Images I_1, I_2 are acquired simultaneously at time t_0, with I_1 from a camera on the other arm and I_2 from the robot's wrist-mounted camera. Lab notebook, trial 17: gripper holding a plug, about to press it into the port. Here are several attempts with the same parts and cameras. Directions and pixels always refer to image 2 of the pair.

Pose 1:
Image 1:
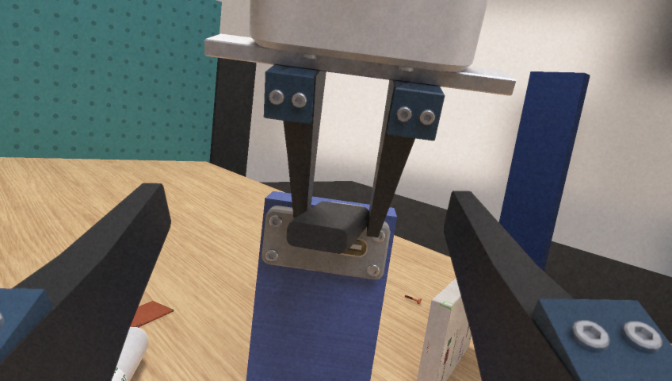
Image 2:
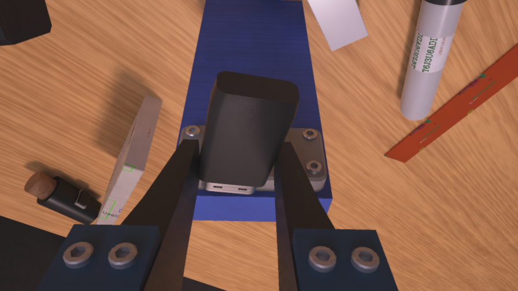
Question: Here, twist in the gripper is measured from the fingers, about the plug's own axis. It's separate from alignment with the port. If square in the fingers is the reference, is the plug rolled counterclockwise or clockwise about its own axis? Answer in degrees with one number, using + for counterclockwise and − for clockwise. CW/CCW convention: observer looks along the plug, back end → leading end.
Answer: +3
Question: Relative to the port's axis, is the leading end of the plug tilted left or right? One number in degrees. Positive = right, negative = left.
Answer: -11
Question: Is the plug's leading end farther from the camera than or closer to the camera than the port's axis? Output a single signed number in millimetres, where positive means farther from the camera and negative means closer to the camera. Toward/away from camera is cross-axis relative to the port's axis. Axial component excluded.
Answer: -18
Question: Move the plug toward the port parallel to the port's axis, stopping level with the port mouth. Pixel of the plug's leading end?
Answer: (229, 187)
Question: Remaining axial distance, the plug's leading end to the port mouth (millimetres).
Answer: 2 mm

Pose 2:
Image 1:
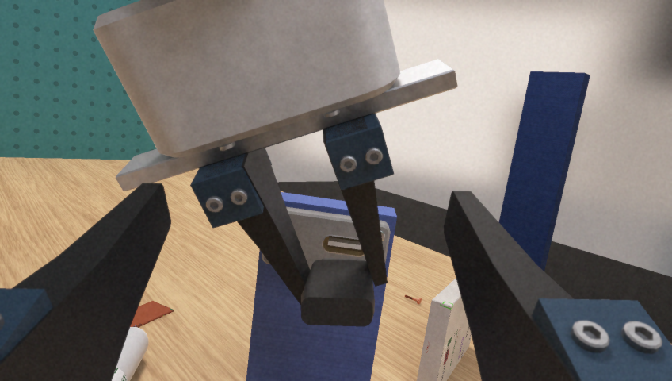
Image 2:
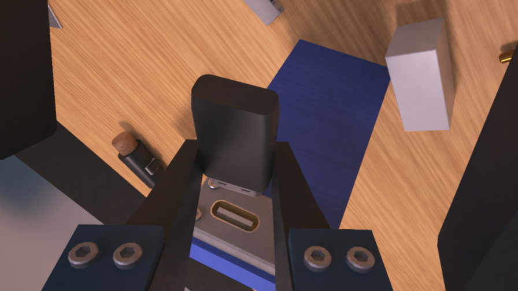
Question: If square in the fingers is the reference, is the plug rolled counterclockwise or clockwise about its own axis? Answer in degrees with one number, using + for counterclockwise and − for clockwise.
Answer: -18
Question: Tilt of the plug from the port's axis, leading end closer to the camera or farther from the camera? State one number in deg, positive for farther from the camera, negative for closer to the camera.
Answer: +2
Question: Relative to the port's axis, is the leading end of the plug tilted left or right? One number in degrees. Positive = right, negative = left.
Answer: +1
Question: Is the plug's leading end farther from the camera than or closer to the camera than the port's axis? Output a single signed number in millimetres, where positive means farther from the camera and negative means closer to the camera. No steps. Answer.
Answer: +2
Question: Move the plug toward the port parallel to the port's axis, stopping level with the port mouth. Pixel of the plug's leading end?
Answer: (237, 212)
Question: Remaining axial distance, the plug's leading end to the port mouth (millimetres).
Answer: 24 mm

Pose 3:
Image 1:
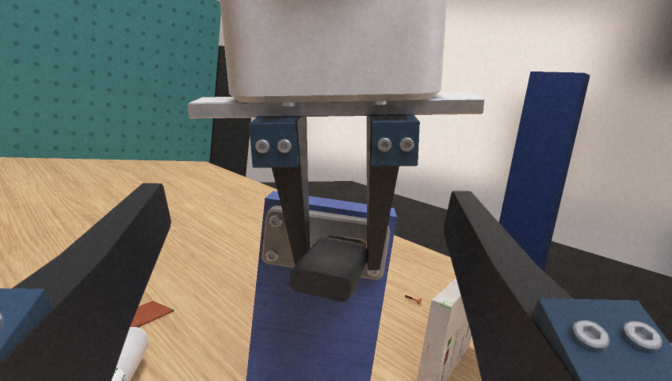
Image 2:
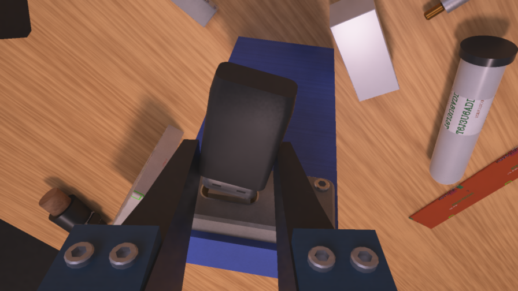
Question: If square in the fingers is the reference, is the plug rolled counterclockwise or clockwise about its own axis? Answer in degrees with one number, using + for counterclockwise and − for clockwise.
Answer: -9
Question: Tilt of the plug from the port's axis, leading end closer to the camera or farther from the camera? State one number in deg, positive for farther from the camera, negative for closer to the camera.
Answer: +1
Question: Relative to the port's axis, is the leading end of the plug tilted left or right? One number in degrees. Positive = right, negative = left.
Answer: -9
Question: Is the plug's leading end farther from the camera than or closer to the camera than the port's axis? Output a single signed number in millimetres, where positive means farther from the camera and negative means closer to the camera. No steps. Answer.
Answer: 0
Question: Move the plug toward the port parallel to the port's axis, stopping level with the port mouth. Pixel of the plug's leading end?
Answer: (229, 192)
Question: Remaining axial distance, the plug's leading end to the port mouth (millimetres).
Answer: 4 mm
